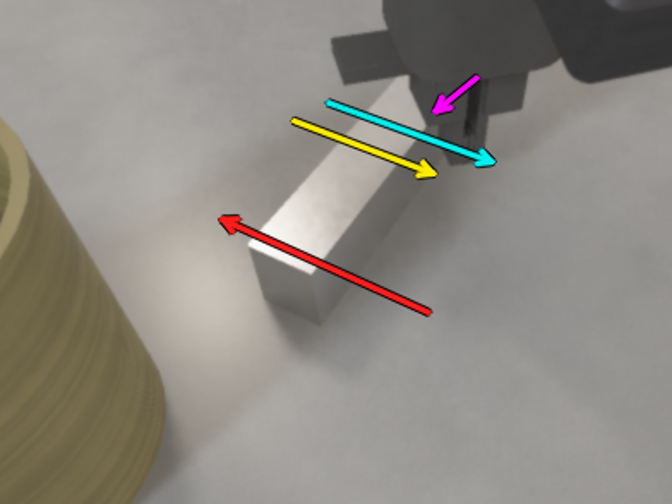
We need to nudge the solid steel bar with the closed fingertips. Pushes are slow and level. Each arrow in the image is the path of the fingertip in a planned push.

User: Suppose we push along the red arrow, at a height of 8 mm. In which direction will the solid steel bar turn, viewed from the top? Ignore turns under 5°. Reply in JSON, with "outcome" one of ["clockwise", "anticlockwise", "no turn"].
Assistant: {"outcome": "clockwise"}
